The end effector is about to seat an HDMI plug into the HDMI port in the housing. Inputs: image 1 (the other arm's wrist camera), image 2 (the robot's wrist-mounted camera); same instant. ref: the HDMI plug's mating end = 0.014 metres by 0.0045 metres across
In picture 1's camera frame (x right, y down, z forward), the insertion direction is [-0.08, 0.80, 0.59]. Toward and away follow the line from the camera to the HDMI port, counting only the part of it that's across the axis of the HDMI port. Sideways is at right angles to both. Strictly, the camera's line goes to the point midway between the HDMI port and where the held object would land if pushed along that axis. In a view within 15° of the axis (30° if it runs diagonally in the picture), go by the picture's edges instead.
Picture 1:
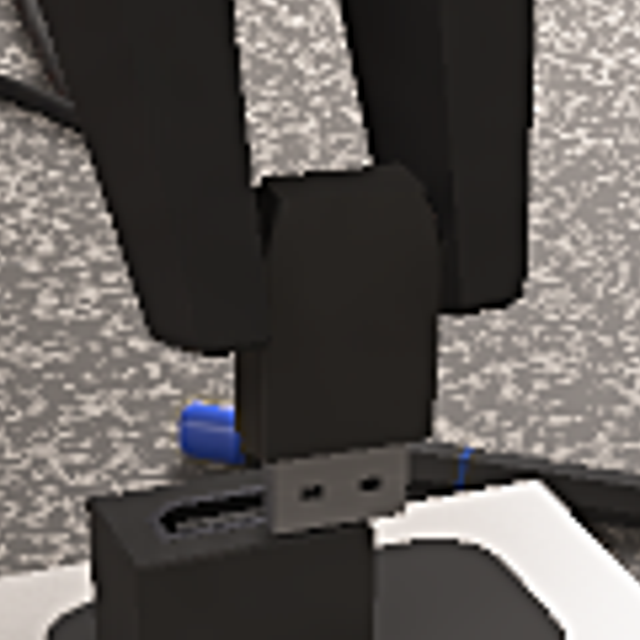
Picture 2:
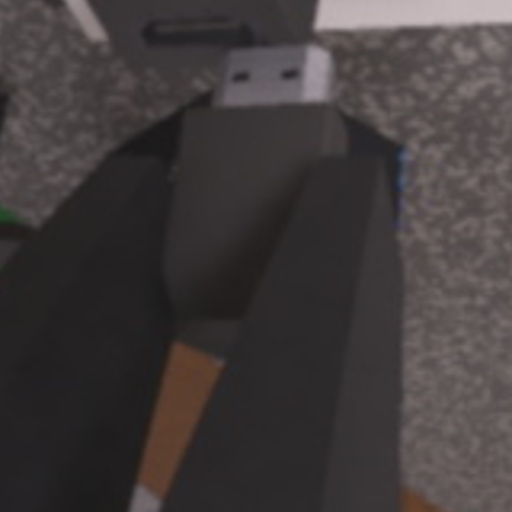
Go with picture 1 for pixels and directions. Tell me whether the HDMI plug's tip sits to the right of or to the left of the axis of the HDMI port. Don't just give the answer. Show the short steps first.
Leading end at (331,515), HDMI port at (230,510)
Gap along the axis ≈ 0.4 mm
Pushed straight in, it lands at (331,518)
Its miss has a component of 101.4 px to the right
Scale that way ≈ 10.09 px/mm
Offset = 101.4 / 10.09 = 10.0 mm
So: right
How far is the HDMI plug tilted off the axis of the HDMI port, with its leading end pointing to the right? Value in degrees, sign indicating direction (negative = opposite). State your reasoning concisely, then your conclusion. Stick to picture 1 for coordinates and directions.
Leading end at (331,515)
30 mm back along its center line: (341,234)
If it were straight, that would be at (329,231)
The difference has a component of 11.3 px to the right
At about 10.85 px/mm, that's 11.3 / 10.85 = 1.0 mm
Its tail end leans asin(1.0 / 30) = 2° that way, so its leading end points to the left
So: -2
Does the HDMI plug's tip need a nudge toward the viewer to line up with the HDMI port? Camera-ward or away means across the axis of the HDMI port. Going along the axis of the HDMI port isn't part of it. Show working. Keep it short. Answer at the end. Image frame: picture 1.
Picture 1: leading end at (331,515), HDMI port at (230,510)
Picture 2: leading end at (275,56), HDMI port at (195,31)
Let g be the gap along the axis, d the offset away from picture 1's camera, and s the offset to the right in picture 1
s ≈ 10.1 mm
In picture 1 it looks -0.6 mm out along the axis: 0.87 g + 0.48 d - 0.01 s = -0.6
In picture 2 it looks 0.6 mm out along the axis: 0.82 g - 0.57 d - 0.07 s = 0.6
Solving: g = 0.4 mm, d = -1.7 mm
So: no
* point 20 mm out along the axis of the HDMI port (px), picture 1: (223,325)
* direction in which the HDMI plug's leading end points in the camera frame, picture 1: [-0.12, 0.79, 0.60]
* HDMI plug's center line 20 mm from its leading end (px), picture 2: (255,204)
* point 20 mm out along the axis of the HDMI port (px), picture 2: (163,177)
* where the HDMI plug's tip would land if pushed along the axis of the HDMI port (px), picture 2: (275,54)
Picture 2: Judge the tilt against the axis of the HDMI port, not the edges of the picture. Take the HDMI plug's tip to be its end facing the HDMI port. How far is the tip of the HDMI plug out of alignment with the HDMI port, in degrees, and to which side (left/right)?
2 degrees, left
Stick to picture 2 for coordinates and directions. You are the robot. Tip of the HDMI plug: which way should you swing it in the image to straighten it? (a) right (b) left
a
